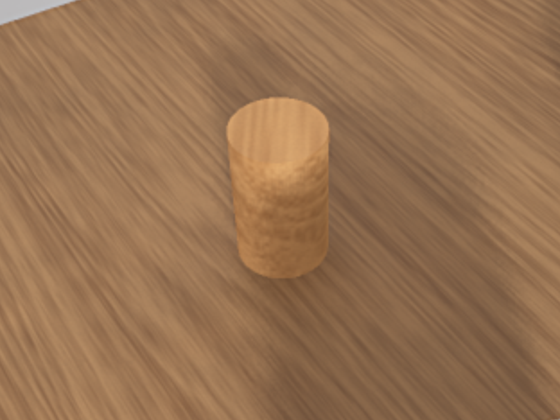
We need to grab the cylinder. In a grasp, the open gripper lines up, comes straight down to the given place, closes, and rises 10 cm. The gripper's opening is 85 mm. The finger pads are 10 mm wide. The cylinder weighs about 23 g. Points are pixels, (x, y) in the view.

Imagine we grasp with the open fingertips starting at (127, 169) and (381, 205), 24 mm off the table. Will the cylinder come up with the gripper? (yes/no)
yes
